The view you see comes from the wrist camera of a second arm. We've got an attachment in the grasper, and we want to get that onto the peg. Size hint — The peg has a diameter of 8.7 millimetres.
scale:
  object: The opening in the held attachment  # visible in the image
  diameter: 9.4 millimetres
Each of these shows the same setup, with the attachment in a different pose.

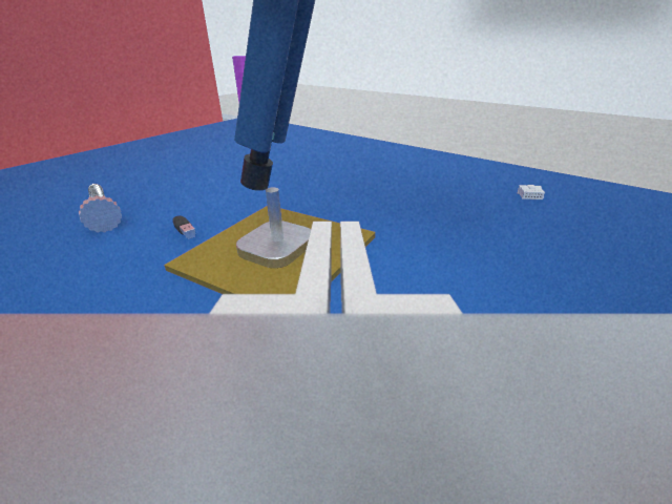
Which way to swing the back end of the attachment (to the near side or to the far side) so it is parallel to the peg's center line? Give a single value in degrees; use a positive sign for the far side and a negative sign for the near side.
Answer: 7

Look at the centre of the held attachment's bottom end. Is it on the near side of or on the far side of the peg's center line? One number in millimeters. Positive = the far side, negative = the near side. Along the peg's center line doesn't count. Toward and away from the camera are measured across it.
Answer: 6

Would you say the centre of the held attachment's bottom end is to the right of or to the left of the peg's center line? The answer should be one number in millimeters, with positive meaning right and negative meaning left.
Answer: -11
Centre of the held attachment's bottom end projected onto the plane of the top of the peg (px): (255, 188)

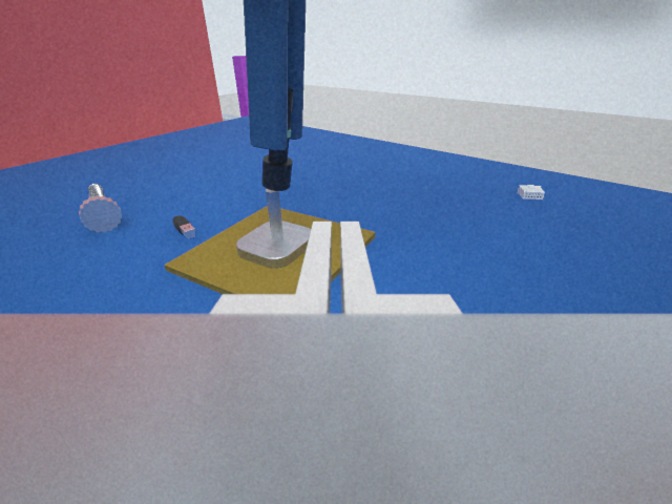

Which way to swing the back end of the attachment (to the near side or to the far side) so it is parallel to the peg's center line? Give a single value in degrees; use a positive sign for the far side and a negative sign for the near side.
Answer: 6

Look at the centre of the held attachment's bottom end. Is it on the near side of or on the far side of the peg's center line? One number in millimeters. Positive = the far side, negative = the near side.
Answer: -1

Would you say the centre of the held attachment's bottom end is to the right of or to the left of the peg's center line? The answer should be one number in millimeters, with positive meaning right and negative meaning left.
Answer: 3
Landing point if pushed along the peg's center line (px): (276, 190)

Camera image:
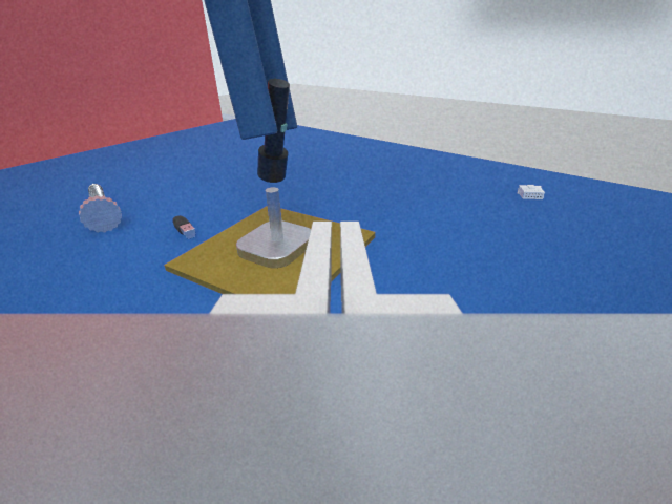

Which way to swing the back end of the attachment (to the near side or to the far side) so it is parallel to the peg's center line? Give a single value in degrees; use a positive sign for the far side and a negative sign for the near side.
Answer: 15

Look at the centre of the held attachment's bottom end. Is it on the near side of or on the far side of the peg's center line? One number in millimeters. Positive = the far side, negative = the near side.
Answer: 3

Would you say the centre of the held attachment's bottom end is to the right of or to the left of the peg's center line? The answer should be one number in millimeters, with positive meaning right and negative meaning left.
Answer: 1
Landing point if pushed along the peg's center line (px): (273, 187)

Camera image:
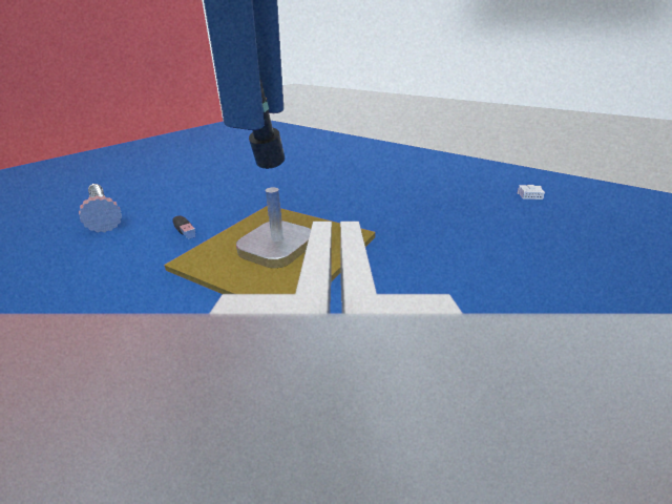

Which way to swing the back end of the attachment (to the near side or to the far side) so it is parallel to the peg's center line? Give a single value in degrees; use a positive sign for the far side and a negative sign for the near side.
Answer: 15

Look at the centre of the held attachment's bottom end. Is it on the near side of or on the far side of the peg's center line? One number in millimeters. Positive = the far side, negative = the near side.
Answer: -4

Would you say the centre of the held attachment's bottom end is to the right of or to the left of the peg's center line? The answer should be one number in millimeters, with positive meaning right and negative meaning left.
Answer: 1
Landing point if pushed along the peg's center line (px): (274, 191)

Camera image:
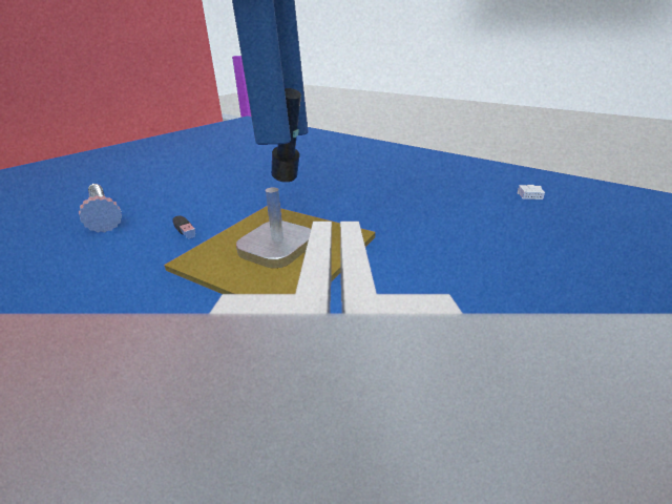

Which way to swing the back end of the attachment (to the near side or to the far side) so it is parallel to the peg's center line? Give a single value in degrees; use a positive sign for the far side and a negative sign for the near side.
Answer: 20

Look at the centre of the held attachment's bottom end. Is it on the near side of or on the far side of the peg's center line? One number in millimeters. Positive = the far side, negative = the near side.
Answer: 19

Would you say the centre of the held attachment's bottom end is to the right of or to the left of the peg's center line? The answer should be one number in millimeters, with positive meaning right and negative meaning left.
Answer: 9
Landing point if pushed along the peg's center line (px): (284, 178)
